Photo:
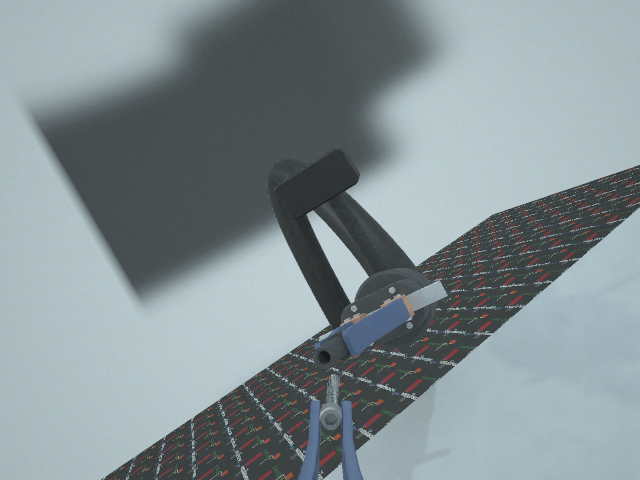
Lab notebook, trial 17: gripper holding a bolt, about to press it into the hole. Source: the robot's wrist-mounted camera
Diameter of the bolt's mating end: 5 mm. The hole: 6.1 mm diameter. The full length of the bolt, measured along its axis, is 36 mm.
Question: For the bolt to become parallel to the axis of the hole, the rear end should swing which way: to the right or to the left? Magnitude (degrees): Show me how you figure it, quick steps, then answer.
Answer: Tip at (333,379)
30 mm back along its center line: (331,411)
If it were straight, that would be at (306,405)
The difference has a component of 23.5 px to the right
At about 2.67 px/mm, that's 23.5 / 2.67 = 8.8 mm
Its rear end leans asin(8.8 / 30) = 17° that way, so its tip points to the left
Final answer: Left, 17°
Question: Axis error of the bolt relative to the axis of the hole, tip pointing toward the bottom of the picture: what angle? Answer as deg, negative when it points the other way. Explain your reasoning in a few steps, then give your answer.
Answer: Tip at (333,379)
30 mm back along its center line: (331,411)
If it were straight, that would be at (306,405)
The difference has a component of 4.3 px toward the bottom of the picture
At about 2.86 px/mm, that's 4.3 / 2.86 = 1.5 mm
Its rear end leans asin(1.5 / 30) = 3° that way, so its tip points toward the top of the picture
Final answer: -3
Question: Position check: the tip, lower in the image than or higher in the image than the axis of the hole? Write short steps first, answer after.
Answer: Tip at (333,379), hole at (323,358)
Gap along the axis ≈ 11.4 mm
Pushed straight in, it lands at (341,372)
Its miss has a component of 12.3 px toward the bottom of the picture
Scale that way ≈ 2.19 px/mm
Offset = 12.3 / 2.19 = 5.6 mm
Final answer: Lower
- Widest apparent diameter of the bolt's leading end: 11 px
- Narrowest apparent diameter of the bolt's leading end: 11 px
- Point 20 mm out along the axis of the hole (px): (307,370)
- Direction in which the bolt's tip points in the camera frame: [0.03, -0.03, 1.00]
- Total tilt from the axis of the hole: 17°
